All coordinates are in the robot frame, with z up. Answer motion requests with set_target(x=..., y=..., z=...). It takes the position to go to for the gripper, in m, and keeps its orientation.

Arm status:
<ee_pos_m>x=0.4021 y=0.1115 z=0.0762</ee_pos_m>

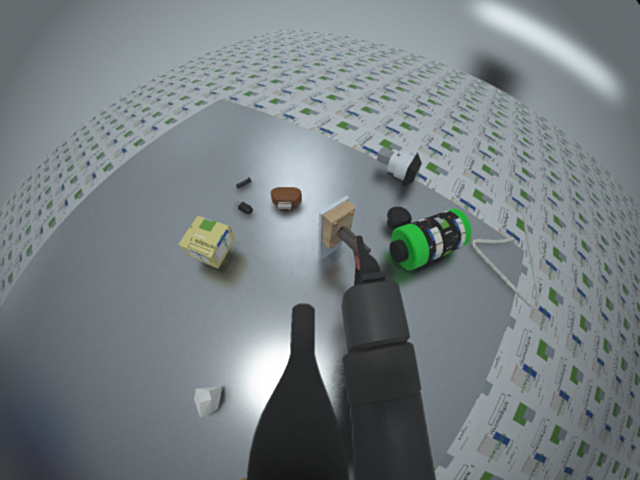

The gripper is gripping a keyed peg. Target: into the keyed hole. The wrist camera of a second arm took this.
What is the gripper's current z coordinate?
0.0762 m
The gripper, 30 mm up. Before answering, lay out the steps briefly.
Now at x=0.4021 y=0.1115 z=0.0762
Move by x=0.0000 y=0.0000 z=0.0300
x: 0.4021 + 0.0000 = 0.4021
y: 0.1115 + 0.0000 = 0.1115
z: 0.0762 + 0.0300 = 0.1062
Answer: set_target(x=0.4021, y=0.1115, z=0.1062)
